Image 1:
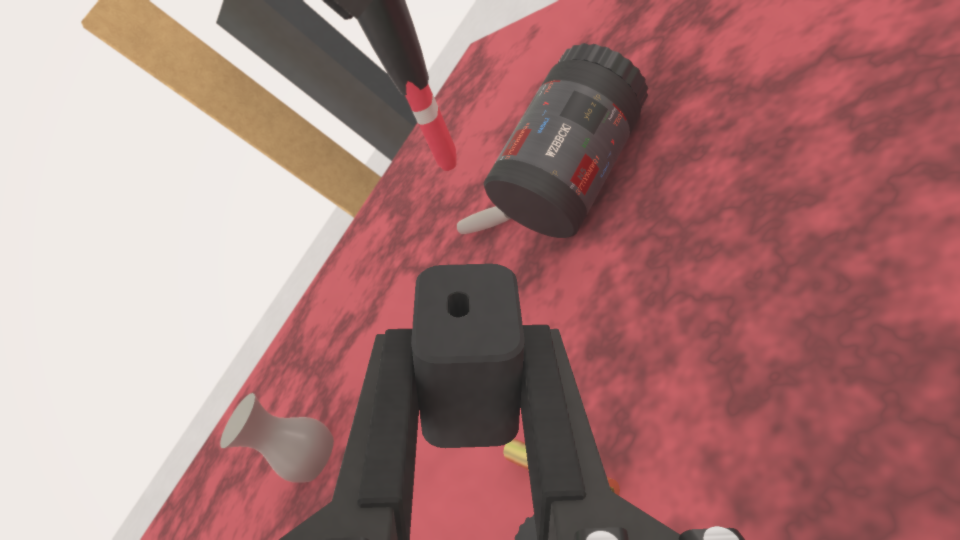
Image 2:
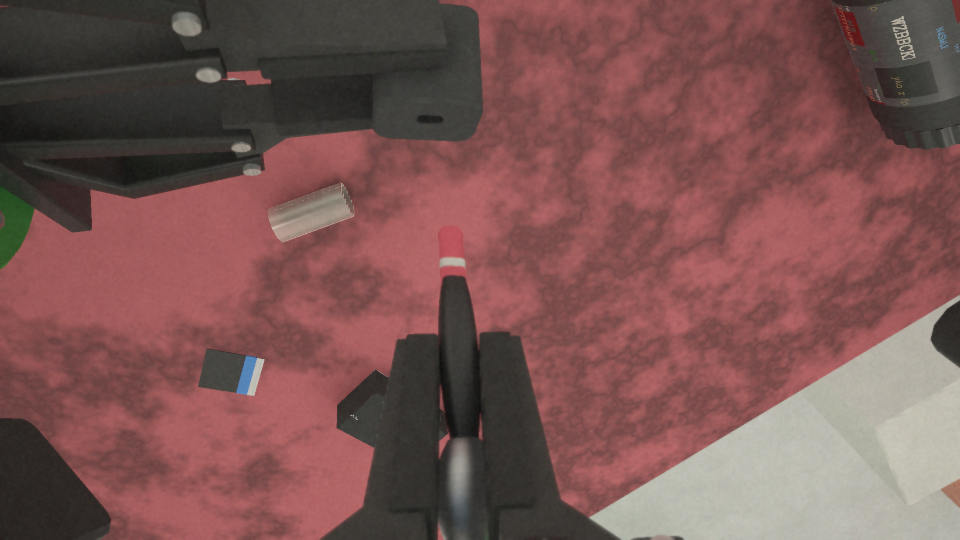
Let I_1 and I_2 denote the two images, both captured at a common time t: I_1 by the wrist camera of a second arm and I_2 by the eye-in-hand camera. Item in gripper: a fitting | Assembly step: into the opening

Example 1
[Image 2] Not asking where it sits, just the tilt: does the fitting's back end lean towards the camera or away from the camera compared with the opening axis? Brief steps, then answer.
If it were straight, the fitting would be seen about 72° from end-on
It's seen about 53° from end-on
Its back end leans 72 - 53 = 19° towards the camera, so its tip points away from the camera
So: Towards

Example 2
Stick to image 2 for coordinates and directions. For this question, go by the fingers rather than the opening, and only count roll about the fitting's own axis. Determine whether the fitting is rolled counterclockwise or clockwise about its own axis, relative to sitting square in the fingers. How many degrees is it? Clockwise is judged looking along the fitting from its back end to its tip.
Clockwise, 11°

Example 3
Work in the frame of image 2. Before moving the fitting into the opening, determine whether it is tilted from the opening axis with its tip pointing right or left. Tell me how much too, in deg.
Left, 1°

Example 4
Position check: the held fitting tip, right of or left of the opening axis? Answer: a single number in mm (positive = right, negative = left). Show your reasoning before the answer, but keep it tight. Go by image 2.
Tip at (450, 228), opening at (429, 119)
Gap along the axis ≈ 27.2 mm
Pushed straight in, it lands at (446, 119)
Its miss has a component of 16.4 px right
Scale that way ≈ 4.22 px/mm
Offset = 16.4 / 4.22 = 3.9 mm
So: 3.9
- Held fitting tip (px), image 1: (449, 163)
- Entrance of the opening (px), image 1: (458, 304)
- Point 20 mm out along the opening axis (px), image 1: (454, 214)
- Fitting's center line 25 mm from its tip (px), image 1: (381, 9)
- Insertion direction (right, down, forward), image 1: [0.01, 0.76, 0.65]
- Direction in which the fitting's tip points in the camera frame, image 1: [0.33, 0.70, 0.64]
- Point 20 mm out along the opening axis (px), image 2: (432, 199)
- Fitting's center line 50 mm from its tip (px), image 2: (465, 450)
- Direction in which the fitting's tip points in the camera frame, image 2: [-0.08, -0.84, 0.54]
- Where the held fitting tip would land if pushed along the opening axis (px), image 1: (455, 290)
